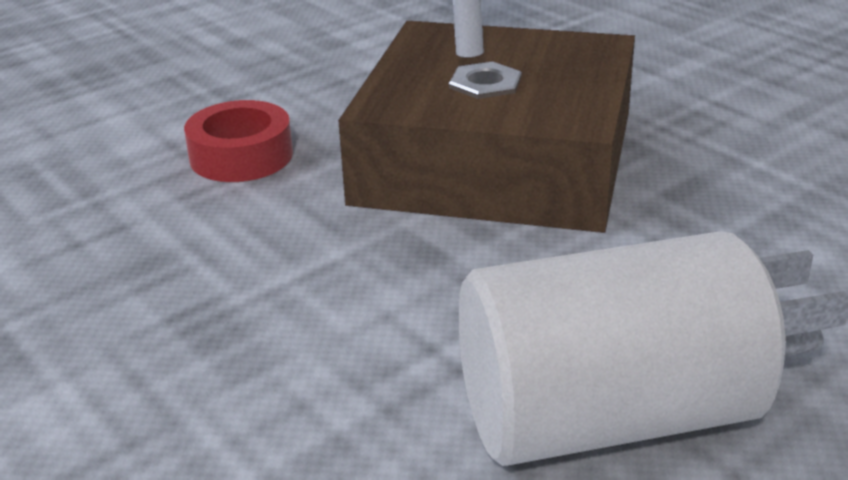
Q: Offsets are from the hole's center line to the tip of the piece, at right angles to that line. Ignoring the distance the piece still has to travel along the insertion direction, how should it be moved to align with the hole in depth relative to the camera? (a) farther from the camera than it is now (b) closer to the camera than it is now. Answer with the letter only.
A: b
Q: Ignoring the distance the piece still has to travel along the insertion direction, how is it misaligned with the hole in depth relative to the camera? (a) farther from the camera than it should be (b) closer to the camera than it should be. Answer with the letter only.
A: a
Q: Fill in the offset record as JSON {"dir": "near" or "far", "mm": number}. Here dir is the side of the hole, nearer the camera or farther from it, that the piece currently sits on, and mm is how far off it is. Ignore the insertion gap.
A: {"dir": "far", "mm": 3}
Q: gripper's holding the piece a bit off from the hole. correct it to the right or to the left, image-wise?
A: to the right
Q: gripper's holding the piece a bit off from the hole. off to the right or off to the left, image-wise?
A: to the left
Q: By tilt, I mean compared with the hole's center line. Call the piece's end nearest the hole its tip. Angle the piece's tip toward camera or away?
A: away
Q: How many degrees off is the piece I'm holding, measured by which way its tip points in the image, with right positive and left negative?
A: 3°
